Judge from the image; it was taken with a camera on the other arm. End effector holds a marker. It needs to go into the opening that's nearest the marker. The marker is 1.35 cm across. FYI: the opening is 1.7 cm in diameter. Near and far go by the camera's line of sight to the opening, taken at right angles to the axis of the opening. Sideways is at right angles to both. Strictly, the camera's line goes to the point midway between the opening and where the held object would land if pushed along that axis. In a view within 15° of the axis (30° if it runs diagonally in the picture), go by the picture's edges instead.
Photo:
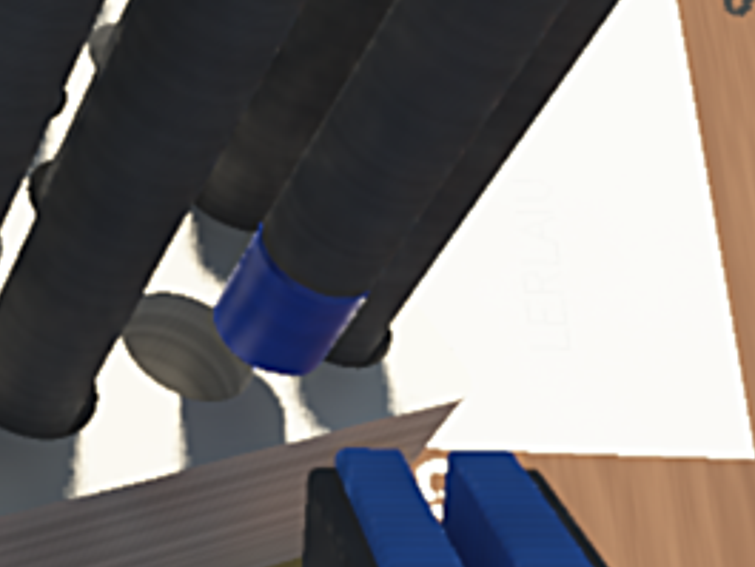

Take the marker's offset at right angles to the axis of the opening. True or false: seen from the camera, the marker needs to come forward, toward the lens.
False
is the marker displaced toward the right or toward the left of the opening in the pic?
toward the right
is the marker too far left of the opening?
no
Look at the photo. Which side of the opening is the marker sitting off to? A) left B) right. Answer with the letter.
B
